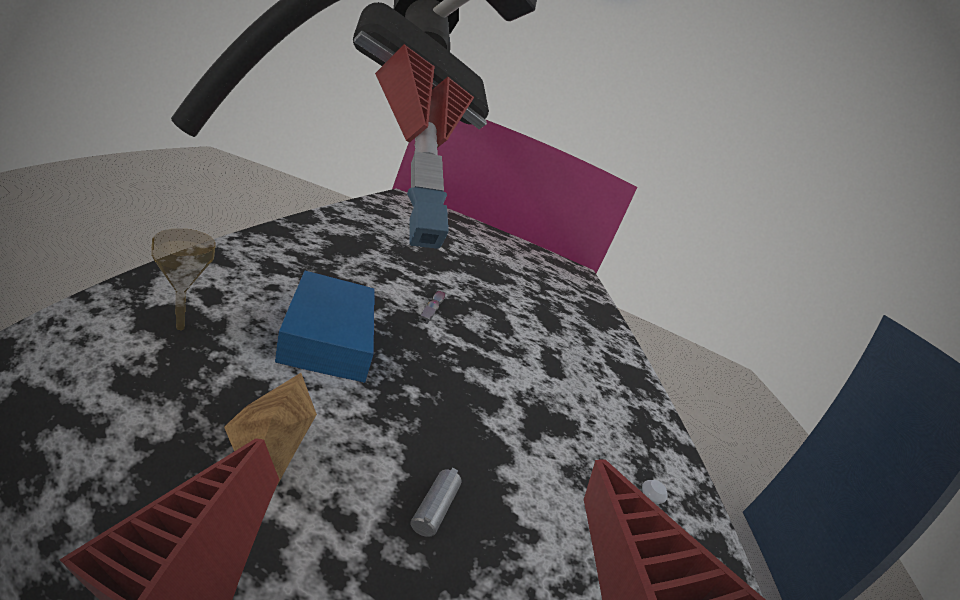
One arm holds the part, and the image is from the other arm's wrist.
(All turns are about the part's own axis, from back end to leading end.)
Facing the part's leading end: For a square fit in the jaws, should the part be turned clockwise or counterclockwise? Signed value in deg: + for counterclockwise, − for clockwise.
-27
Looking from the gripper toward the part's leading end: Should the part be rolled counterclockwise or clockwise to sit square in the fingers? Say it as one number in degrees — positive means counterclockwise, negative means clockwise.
27
